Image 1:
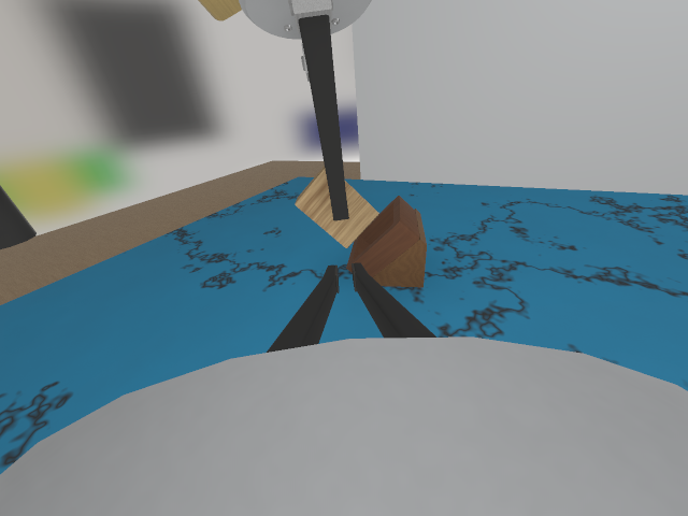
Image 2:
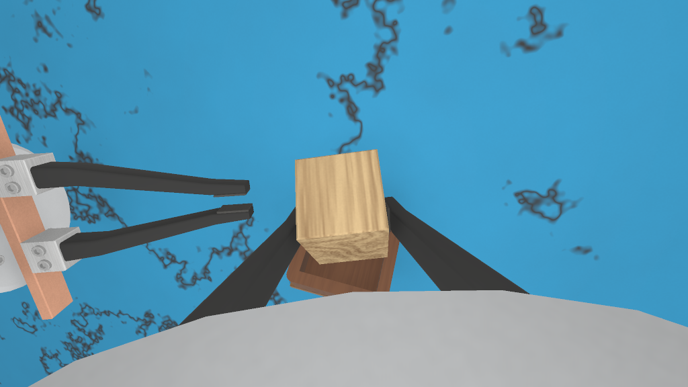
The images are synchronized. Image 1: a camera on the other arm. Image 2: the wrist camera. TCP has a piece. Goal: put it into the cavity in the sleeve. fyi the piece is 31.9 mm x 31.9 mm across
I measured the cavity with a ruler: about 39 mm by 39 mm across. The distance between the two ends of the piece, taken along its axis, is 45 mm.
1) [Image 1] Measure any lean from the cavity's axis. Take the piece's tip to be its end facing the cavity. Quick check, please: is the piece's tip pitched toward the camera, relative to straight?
No
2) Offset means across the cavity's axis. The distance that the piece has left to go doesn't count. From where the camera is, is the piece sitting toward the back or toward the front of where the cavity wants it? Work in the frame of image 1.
back
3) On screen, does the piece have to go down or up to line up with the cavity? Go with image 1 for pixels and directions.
Up
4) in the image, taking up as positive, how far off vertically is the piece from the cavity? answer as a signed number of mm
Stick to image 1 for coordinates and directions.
-4.6 mm
